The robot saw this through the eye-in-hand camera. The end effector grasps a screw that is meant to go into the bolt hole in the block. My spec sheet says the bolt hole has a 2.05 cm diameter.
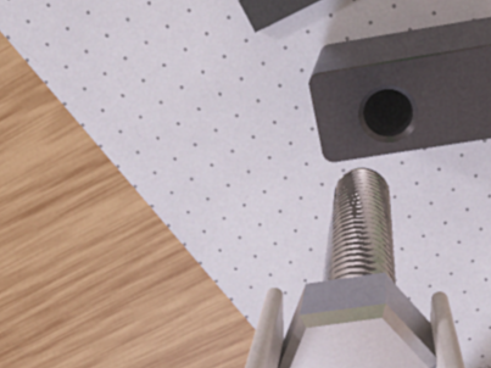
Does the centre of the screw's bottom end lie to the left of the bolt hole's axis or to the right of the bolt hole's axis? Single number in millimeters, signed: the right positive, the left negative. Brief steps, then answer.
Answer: Tip at (362, 192), bolt hole at (388, 114)
Gap along the axis ≈ 43.4 mm
Pushed straight in, it lands at (363, 151)
Its miss has a component of 25.3 px to the left
Scale that way ≈ 2.44 px/mm
Offset = 25.3 / 2.44 = 10.4 mm
Answer: -10.4

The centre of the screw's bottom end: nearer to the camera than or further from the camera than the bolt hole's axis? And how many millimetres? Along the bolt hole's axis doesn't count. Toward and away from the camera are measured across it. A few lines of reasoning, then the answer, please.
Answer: Tip at (362, 192), bolt hole at (388, 114)
Gap along the axis ≈ 43.4 mm
Pushed straight in, it lands at (363, 151)
Its miss has a component of 36.7 px further from the camera
Scale that way ≈ 2.32 px/mm
Offset = 36.7 / 2.32 = 15.8 mm
Answer: further, 15.8 mm

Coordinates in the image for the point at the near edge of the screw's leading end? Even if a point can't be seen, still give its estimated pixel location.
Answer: (361, 168)

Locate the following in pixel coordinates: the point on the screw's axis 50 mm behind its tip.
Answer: (359, 261)

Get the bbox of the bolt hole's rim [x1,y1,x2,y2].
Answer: [363, 90, 413, 138]

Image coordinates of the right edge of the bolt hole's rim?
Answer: (413, 113)

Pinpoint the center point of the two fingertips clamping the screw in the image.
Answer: (356, 330)

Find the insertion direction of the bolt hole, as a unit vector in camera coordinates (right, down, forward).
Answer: [0.03, -0.32, 0.95]

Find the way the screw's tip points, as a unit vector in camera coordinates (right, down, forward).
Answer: [0.03, -0.32, 0.95]

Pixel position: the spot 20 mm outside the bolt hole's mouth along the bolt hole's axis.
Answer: (389, 129)

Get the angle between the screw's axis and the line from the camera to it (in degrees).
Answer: 23°

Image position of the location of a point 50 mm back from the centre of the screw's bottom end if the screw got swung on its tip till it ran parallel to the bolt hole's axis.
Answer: (359, 261)

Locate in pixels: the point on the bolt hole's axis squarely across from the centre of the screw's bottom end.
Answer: (391, 149)
